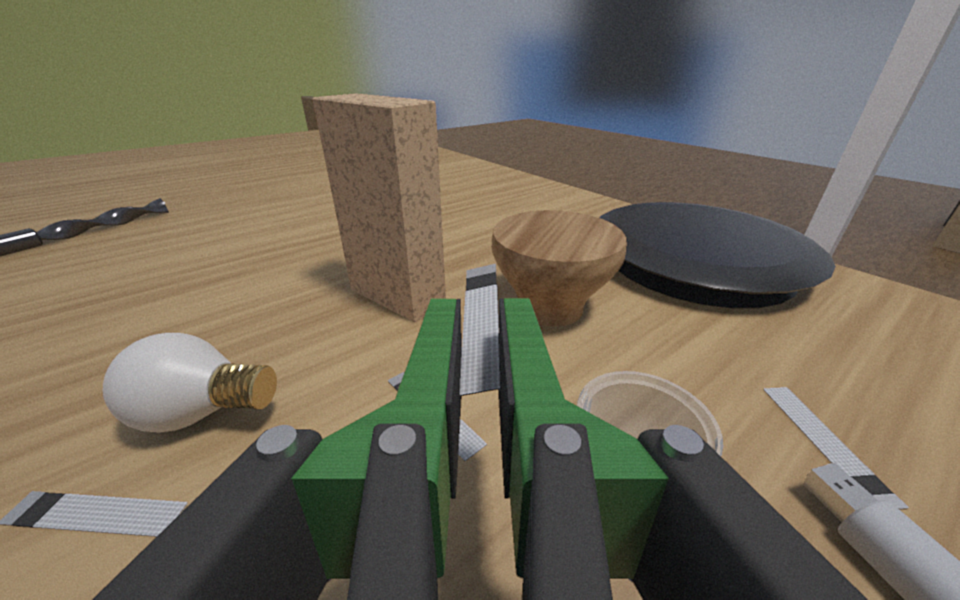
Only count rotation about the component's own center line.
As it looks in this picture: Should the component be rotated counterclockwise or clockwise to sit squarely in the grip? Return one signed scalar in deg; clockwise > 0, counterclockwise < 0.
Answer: 16
